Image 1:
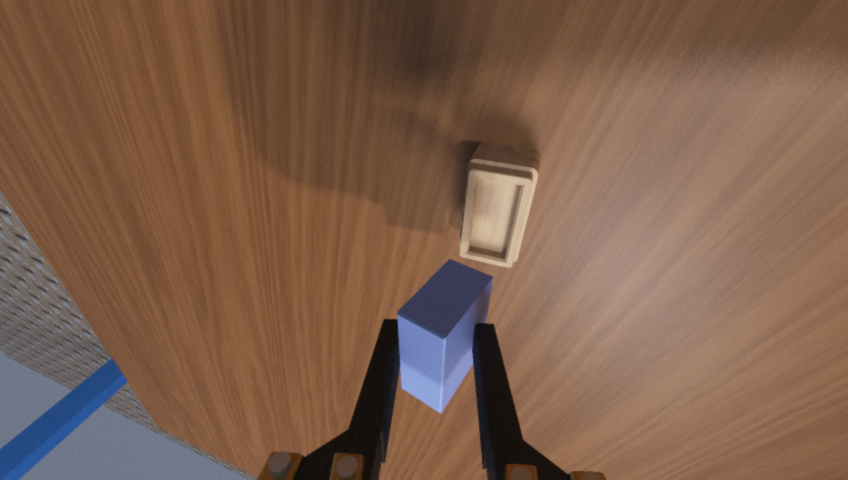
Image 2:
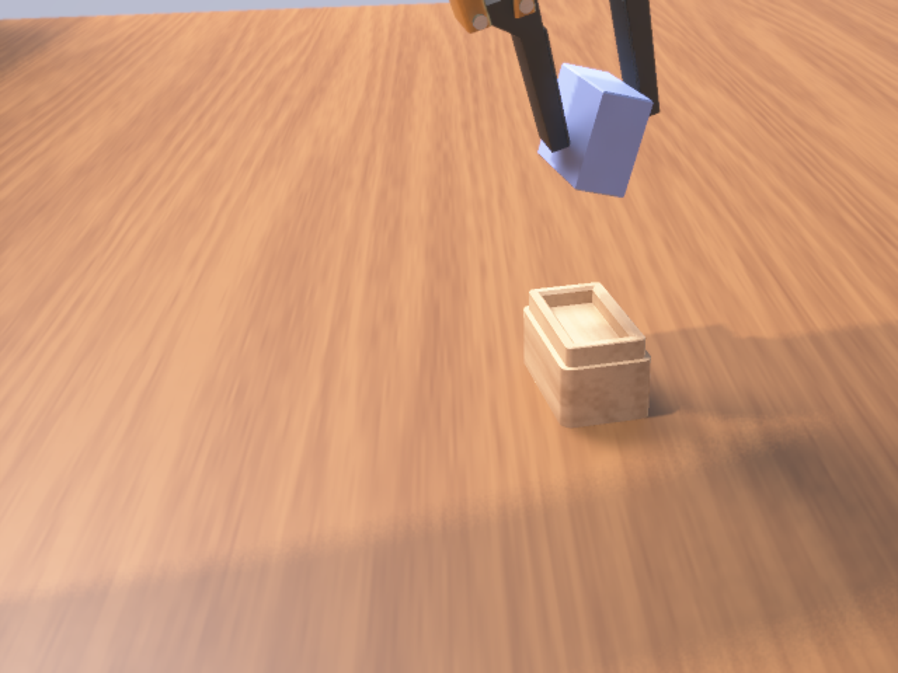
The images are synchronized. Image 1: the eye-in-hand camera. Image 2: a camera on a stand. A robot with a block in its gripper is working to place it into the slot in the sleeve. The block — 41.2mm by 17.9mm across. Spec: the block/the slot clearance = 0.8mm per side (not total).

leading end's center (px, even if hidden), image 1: (467, 306)
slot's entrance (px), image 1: (491, 222)
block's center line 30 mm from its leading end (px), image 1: (425, 359)
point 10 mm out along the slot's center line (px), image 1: (488, 233)
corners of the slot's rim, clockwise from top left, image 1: (477, 178), (521, 186), (504, 260), (467, 252)
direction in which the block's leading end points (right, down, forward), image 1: [0.56, -0.48, 0.68]
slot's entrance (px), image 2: (584, 312)
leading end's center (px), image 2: (578, 175)
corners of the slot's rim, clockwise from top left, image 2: (541, 292), (592, 286), (631, 334), (575, 341)
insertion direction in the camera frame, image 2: [0.03, 0.90, 0.43]
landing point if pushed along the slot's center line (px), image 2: (576, 300)
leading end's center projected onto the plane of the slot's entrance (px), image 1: (487, 240)
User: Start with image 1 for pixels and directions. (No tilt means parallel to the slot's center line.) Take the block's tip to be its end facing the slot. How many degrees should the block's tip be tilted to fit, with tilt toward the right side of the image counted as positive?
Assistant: -16°
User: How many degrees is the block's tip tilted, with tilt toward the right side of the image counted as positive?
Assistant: 16°
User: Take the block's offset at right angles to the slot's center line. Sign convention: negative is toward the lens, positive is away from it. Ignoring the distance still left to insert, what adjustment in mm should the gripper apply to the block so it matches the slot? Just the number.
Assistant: -10.8
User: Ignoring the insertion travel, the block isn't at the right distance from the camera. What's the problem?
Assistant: It's too far from the camera.
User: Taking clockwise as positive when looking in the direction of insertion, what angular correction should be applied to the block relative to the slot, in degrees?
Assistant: 2°
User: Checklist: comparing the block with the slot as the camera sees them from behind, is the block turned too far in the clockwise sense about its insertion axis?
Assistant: No
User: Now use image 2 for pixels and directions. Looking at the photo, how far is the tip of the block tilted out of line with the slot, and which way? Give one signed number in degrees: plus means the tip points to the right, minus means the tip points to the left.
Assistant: -15°
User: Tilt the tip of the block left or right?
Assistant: Right
